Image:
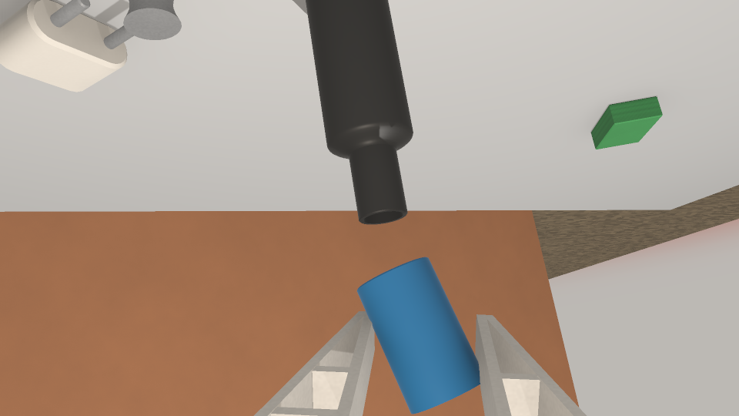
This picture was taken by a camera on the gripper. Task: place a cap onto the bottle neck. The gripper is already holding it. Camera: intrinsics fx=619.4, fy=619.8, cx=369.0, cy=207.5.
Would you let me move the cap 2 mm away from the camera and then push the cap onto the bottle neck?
No. Tilt the cap's rear end 15° left and 3° toward the camera, pivoting on its leading end. Then make that move, and guide it straight on.
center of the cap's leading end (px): (392, 273)
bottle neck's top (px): (383, 217)
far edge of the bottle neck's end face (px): (384, 223)
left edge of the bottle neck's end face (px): (359, 221)
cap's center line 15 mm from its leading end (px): (422, 339)
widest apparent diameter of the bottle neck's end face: 49 px
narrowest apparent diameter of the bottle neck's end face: 13 px
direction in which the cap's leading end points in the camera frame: [-0.41, -0.88, 0.23]
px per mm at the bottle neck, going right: 4.5
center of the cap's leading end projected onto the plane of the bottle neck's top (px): (382, 215)
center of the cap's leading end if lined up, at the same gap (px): (393, 274)
